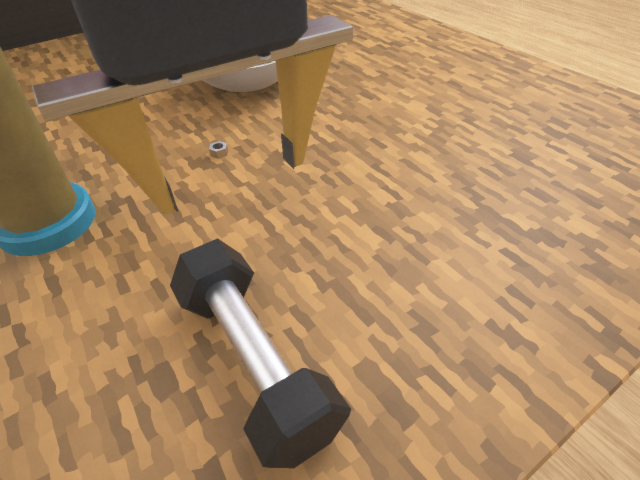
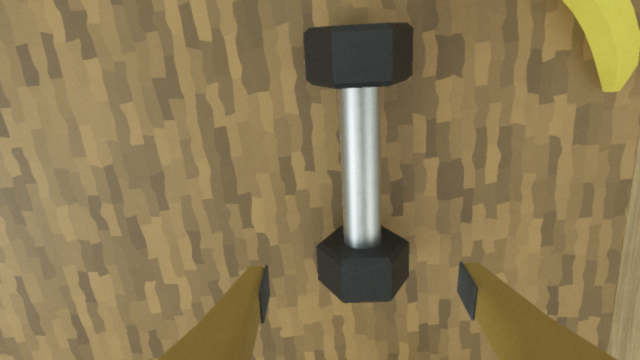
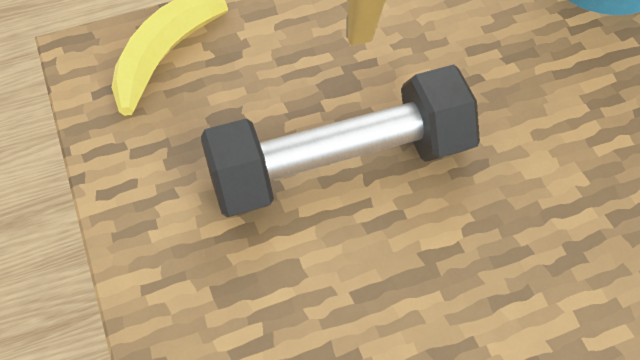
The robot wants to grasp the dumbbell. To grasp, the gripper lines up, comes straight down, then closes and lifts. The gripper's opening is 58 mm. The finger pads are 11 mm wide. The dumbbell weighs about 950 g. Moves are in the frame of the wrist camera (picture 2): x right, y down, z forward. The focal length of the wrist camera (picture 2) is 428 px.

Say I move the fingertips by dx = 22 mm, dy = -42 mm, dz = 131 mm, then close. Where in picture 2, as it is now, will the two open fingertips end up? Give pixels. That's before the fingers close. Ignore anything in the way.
(331, 161) and (425, 159)

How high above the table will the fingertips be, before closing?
23 mm

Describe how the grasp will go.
It's held firmly, and lifts cleanly.

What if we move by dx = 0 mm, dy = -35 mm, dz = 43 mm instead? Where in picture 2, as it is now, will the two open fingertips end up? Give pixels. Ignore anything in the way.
(281, 169) and (423, 166)

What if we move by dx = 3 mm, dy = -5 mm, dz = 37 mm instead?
(288, 245) and (435, 243)

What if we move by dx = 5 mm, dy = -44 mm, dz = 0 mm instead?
(285, 136) and (474, 132)

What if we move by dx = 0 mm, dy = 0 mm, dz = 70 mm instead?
(286, 245) and (410, 242)
